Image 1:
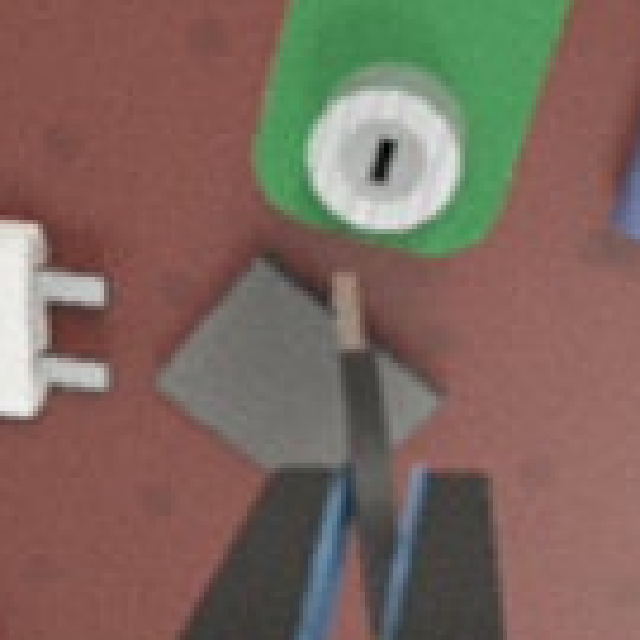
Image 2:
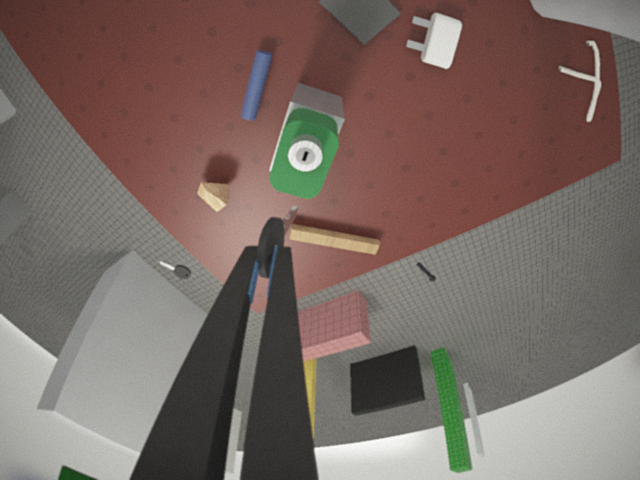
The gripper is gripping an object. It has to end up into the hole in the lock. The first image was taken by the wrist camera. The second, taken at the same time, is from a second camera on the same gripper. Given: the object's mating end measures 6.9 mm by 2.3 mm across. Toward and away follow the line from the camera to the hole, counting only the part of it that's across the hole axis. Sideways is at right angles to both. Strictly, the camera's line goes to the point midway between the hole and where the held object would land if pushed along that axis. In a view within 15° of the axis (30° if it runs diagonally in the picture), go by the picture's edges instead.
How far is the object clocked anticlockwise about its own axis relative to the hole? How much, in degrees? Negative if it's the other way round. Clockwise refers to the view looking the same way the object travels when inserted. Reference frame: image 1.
17
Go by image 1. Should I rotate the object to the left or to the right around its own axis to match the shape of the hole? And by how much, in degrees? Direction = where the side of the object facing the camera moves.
Right, 17 degrees
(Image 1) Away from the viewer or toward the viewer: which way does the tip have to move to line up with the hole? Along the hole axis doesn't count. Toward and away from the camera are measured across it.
Away
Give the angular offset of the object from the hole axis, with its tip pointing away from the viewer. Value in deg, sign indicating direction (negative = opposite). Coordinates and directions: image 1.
-1
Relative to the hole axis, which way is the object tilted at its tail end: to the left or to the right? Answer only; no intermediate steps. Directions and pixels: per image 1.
Right
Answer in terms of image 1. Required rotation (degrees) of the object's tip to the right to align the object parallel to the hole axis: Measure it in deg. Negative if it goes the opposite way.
13
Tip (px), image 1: (343, 286)
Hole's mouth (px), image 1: (382, 161)
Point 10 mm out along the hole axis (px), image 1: (373, 189)
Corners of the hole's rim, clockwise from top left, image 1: (380, 135), (398, 140), (385, 186), (367, 181)
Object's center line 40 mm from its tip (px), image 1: (376, 526)
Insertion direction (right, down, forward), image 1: [-0.02, -0.54, 0.84]
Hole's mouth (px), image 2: (305, 156)
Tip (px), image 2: (295, 207)
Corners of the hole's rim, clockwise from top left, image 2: (304, 150), (309, 152), (305, 161), (301, 160)
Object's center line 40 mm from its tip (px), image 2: (268, 253)
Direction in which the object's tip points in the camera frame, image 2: [0.22, -0.55, 0.80]
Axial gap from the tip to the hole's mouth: 50.0 mm
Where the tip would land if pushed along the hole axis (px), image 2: (302, 164)
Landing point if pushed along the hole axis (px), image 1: (395, 123)
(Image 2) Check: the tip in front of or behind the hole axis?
Behind
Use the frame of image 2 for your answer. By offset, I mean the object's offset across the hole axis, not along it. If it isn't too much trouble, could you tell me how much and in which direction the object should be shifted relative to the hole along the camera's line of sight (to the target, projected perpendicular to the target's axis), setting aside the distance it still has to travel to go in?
5.9 mm toward the camera
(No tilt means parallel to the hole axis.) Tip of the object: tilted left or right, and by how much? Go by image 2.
Right by 12°
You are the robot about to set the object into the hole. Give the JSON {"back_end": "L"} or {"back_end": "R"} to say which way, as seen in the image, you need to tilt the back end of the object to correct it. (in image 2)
{"back_end": "R"}
